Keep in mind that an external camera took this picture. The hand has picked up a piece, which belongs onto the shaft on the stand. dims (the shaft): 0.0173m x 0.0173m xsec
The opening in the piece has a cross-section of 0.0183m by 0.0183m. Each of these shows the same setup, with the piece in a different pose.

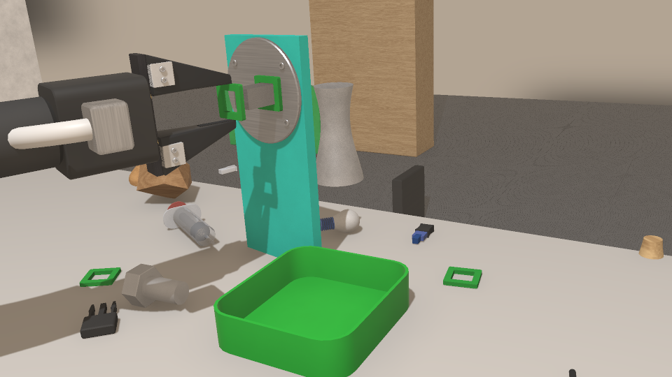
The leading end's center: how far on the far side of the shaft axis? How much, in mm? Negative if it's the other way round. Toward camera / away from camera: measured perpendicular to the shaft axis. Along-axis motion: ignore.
0

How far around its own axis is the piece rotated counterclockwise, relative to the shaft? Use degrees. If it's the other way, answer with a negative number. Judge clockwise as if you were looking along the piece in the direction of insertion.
0

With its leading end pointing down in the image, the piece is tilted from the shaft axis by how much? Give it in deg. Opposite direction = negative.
0

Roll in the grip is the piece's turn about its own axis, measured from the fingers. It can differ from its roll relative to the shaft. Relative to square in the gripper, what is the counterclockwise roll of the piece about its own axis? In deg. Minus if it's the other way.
0
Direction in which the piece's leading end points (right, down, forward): [0.66, -0.28, 0.70]

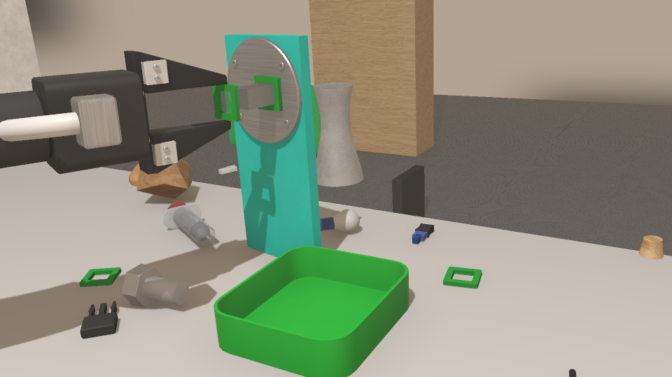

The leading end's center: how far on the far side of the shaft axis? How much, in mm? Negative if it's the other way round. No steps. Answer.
2

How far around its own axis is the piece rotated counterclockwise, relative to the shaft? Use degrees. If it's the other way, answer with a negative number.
0

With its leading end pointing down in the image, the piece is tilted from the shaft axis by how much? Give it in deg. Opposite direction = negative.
2

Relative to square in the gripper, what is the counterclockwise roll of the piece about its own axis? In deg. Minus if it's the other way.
0
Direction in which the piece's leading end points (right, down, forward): [0.68, -0.24, 0.69]
